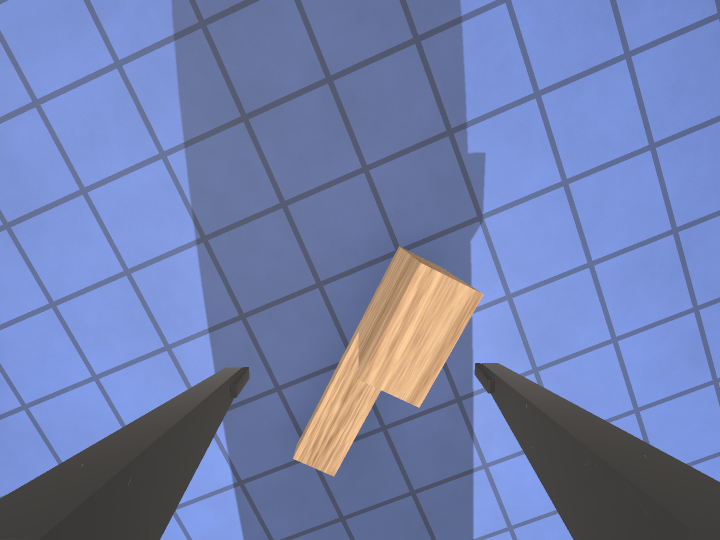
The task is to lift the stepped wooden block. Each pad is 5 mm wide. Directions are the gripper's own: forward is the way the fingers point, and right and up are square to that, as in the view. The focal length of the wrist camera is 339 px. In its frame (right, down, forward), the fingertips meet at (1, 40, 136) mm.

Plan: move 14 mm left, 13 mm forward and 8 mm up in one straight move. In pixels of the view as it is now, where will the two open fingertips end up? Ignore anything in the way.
(225, 341) and (432, 338)

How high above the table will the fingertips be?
62 mm

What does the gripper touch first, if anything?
The stepped wooden block

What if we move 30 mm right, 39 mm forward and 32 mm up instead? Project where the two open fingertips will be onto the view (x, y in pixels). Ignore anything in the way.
(329, 275) and (509, 272)

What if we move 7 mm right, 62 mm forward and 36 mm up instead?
(293, 262) and (452, 259)

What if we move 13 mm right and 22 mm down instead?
(285, 422) and (504, 418)
